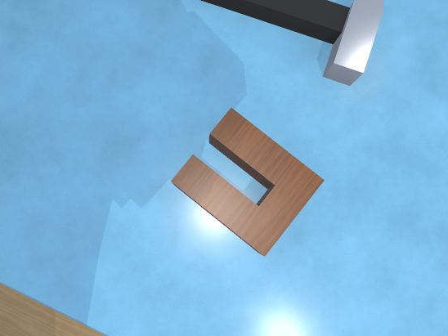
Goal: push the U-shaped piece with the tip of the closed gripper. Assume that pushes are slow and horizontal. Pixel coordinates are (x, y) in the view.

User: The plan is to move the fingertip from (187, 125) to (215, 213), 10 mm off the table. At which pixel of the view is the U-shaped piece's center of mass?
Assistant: (248, 185)

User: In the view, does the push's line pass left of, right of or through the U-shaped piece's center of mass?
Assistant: Left of it

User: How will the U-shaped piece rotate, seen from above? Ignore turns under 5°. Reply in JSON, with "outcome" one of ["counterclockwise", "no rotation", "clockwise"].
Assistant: {"outcome": "counterclockwise"}
